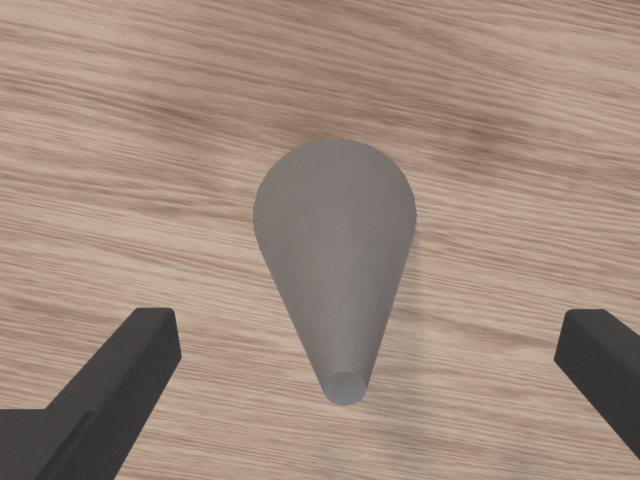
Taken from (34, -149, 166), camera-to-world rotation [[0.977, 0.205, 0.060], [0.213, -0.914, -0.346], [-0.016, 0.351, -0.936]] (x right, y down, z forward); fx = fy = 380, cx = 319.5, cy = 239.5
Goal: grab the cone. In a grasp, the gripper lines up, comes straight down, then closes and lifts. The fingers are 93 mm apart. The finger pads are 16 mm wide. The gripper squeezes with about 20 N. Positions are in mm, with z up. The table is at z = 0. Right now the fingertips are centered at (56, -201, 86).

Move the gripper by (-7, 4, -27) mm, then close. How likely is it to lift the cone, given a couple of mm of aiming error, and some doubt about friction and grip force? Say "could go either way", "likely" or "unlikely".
likely

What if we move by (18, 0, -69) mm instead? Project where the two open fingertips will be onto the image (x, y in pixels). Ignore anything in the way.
(280, 246) and (503, 246)
